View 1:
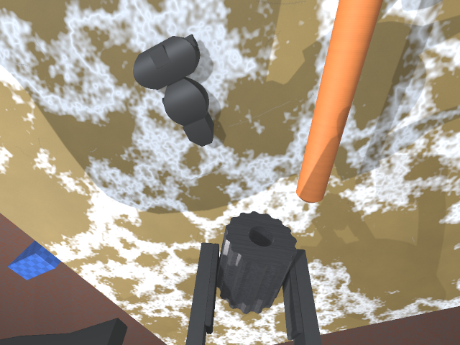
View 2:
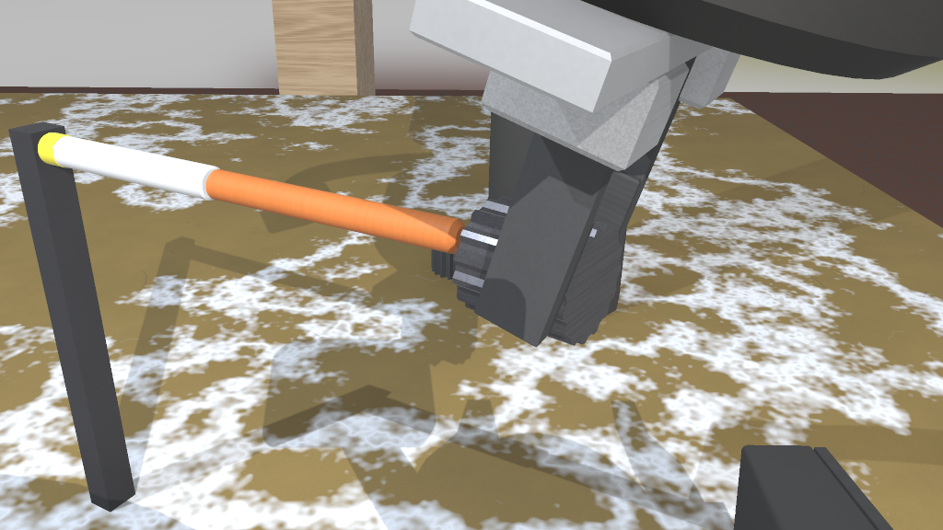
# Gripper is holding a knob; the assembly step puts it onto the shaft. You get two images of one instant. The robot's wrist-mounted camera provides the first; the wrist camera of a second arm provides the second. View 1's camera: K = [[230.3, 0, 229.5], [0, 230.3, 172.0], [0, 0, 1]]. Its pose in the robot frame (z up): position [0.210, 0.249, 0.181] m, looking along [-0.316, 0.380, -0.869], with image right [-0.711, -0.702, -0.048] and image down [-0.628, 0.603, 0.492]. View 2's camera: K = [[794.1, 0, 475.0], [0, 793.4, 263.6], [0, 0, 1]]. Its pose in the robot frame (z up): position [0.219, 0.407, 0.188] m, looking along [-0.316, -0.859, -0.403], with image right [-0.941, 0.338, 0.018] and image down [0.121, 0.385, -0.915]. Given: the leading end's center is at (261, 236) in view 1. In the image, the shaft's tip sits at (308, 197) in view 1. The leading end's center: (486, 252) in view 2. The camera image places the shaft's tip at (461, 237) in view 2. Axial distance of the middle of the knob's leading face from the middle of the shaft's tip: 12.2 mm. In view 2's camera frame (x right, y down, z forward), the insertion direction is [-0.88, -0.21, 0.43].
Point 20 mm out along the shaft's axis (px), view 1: (295, 247)
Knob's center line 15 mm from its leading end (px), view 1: (250, 268)
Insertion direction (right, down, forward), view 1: [0.05, -0.87, -0.49]
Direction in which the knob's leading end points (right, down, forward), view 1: [0.16, -0.84, -0.51]
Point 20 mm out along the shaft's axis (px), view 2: (550, 257)
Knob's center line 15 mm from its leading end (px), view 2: (557, 274)
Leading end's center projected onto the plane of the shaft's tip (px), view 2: (430, 240)
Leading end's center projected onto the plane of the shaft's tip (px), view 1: (266, 202)
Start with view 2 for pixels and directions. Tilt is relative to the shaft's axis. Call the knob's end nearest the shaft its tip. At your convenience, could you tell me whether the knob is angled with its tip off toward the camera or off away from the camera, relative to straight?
Away
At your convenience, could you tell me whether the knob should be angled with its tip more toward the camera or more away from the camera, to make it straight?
Toward
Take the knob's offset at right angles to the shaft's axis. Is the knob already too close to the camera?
Yes
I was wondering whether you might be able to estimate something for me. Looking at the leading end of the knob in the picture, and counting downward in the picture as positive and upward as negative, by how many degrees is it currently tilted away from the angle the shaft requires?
-3.8°
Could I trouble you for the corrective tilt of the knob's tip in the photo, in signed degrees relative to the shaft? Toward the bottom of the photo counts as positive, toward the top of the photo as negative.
+3.8°
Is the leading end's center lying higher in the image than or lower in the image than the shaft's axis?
Lower
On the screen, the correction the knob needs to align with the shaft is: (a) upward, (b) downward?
(a) upward
